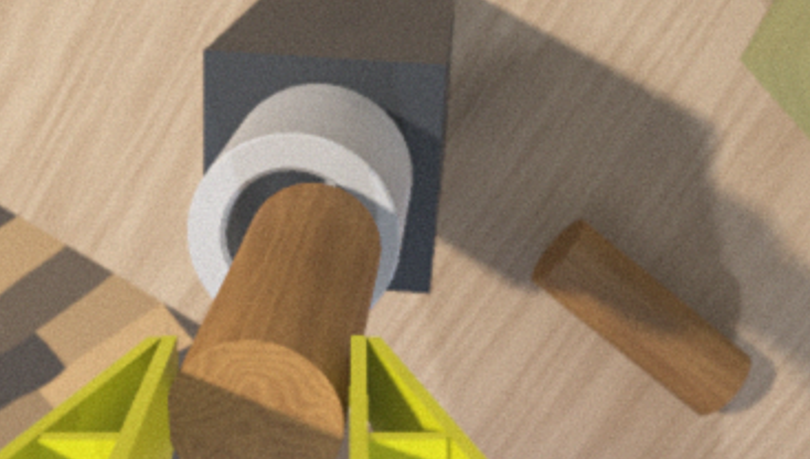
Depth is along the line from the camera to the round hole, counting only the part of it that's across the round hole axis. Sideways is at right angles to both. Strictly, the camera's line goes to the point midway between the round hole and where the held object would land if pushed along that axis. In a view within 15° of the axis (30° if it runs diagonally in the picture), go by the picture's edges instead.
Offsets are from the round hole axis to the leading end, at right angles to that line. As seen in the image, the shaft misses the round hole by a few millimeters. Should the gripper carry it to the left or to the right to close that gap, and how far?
To the left, 3.3 mm

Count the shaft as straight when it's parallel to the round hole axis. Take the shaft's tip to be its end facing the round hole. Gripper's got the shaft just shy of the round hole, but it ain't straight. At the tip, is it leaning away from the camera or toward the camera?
Toward

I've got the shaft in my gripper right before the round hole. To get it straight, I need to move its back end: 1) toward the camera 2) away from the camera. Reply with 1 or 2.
1

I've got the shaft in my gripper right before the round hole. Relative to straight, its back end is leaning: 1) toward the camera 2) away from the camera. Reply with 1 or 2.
2
